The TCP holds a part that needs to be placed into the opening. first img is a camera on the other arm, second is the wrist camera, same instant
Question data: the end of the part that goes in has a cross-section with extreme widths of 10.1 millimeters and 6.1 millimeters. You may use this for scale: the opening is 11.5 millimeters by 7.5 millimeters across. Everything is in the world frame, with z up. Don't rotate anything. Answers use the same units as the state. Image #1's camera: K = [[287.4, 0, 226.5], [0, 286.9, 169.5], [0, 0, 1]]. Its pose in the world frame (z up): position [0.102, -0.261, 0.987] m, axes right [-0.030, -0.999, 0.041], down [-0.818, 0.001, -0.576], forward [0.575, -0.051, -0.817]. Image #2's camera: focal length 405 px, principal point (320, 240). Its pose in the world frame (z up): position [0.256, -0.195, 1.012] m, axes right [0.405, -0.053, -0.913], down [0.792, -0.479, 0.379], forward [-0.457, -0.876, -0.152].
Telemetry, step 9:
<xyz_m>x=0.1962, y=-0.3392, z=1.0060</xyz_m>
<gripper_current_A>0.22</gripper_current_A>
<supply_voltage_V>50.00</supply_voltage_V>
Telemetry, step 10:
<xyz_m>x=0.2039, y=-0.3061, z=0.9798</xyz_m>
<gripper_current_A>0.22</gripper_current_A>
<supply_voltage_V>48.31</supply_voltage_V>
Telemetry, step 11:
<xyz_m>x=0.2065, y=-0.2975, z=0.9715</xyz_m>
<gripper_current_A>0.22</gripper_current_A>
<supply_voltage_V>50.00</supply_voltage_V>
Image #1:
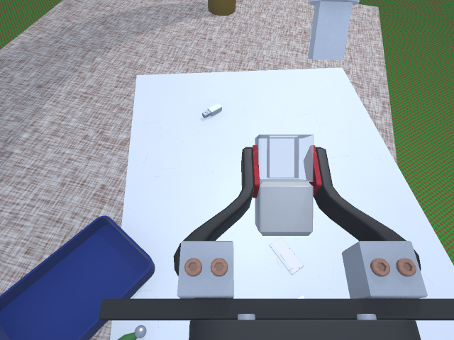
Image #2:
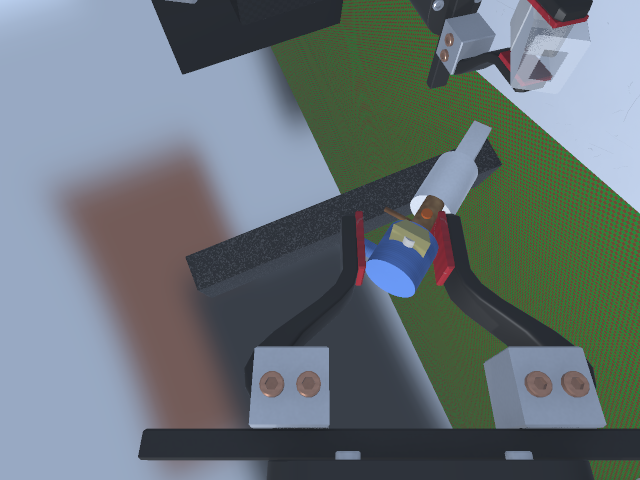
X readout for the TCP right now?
0.2065 m
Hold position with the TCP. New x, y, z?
x=0.2065, y=-0.2975, z=0.9715
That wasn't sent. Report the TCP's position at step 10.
x=0.2039, y=-0.3061, z=0.9798
